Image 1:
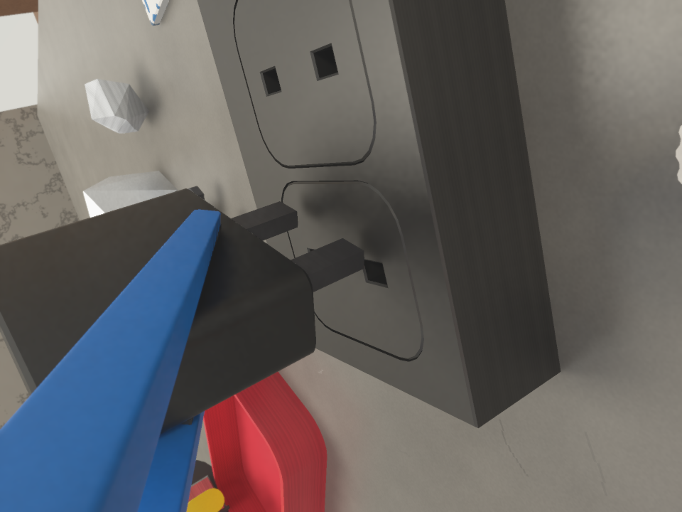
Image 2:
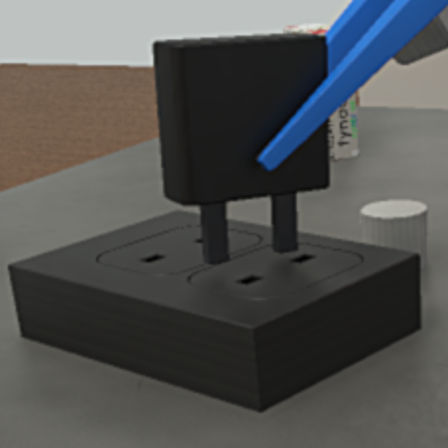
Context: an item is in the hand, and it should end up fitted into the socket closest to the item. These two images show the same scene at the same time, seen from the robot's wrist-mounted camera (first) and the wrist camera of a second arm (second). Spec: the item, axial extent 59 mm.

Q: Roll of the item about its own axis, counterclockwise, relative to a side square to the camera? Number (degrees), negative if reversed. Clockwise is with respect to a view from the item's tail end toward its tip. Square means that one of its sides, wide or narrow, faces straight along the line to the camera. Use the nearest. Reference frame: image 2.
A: 26
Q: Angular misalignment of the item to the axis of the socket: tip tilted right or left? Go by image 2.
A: Left
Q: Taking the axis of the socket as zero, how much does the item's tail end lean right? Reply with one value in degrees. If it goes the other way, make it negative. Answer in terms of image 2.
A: 3
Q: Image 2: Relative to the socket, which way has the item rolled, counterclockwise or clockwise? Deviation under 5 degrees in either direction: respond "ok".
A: Clockwise
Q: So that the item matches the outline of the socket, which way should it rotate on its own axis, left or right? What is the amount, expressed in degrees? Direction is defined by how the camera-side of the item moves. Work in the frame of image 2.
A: 19 degrees right
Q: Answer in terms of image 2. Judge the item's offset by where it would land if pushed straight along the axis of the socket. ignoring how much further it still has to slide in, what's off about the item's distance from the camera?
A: it's too far
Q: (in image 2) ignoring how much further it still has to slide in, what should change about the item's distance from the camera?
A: make it closer
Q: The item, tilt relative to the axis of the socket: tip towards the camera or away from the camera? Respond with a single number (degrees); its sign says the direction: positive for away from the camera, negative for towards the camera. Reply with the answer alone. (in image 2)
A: -3
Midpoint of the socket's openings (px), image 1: x=343, y=266
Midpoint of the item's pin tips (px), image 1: x=320, y=231
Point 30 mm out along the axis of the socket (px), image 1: x=211, y=322
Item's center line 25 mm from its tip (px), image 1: x=211, y=275
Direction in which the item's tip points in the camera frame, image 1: [0.78, -0.34, 0.52]
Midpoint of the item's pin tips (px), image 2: x=251, y=256
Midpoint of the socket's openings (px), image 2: x=276, y=268
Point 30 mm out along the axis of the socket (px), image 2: x=267, y=161
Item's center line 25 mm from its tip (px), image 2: x=247, y=167
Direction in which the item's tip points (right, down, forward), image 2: [0.02, 0.92, 0.40]
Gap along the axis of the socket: 2.5 mm
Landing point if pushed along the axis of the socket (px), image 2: x=252, y=265
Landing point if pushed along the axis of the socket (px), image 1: x=331, y=227
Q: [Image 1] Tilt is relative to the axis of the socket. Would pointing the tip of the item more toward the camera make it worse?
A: No
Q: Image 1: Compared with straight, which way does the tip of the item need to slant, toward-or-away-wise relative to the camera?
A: Toward the camera
